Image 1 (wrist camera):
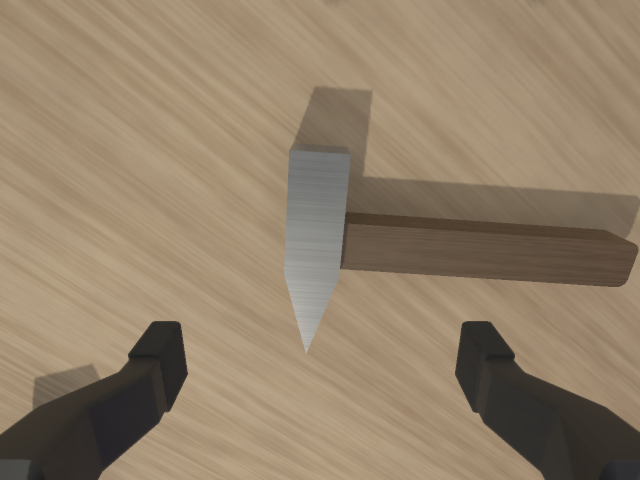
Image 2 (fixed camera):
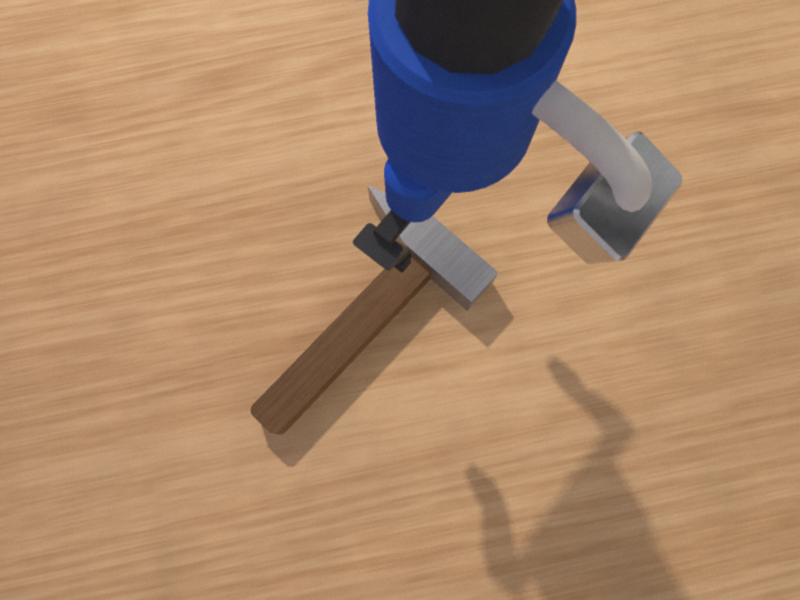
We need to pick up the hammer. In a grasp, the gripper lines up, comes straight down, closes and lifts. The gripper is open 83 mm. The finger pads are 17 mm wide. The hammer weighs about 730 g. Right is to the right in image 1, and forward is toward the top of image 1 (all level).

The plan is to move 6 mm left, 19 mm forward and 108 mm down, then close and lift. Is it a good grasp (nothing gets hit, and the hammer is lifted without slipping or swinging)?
Yes.
